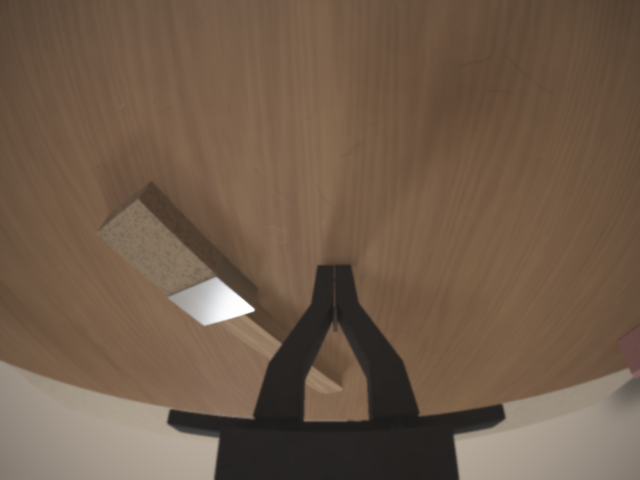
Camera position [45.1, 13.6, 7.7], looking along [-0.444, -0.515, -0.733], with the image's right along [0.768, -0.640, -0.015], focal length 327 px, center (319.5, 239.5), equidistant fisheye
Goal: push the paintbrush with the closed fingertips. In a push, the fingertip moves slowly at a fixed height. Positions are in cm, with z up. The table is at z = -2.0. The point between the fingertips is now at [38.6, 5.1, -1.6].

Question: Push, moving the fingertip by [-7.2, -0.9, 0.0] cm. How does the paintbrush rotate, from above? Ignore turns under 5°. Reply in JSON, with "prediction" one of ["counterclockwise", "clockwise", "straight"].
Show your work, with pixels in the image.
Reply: The push goes from [334, 274] to [243, 334].
In the image, it goes mostly left.
The center of mass is at [239, 314].
The push's line passes below the center of mass.
Pushing left, below the center of mass, turns it clockwise.
Answer: {"prediction": "clockwise"}

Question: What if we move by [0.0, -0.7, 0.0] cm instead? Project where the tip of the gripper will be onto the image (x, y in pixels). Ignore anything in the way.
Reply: [344, 282]
